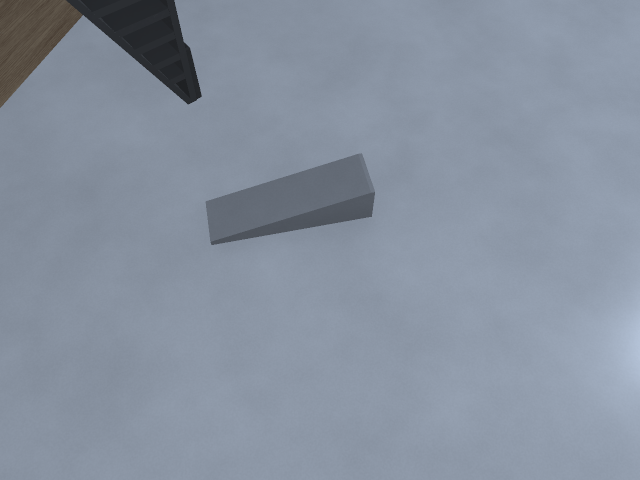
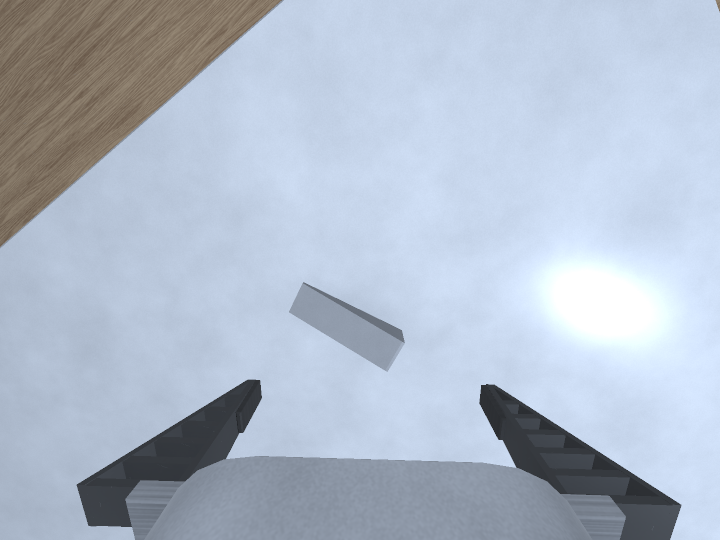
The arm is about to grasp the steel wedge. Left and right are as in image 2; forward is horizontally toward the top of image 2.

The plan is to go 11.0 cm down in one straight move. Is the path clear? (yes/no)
no
